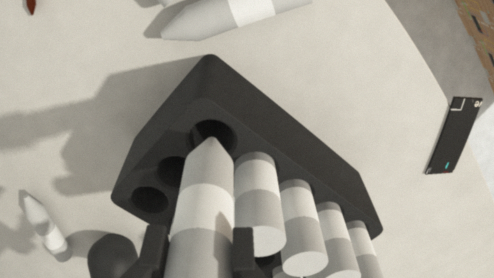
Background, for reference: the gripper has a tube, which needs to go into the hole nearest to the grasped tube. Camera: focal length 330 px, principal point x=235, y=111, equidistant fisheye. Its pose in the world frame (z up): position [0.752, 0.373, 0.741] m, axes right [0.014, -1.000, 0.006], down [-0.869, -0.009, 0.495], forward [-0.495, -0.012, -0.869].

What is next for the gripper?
It's lined up and straight, so slide it straight in.

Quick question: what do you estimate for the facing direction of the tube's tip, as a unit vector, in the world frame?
[0.00, -0.01, -1.00]

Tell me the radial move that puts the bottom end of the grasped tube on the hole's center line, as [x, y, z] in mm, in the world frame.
[0.4, 0.4, 0.0]

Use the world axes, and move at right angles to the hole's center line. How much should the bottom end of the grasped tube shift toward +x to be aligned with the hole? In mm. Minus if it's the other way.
0.4
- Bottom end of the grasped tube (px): x=211, y=141
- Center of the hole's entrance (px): x=211, y=140
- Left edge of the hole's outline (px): x=188, y=138
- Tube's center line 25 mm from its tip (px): x=209, y=165
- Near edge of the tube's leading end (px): x=212, y=136
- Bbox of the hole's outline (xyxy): [188, 121, 234, 159]
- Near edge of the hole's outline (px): x=213, y=121
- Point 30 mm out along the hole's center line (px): x=208, y=171
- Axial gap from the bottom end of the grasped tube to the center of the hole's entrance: 0.2 mm
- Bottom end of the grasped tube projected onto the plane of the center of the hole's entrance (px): x=211, y=141
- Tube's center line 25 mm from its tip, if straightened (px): x=209, y=166
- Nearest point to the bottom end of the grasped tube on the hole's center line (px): x=211, y=140
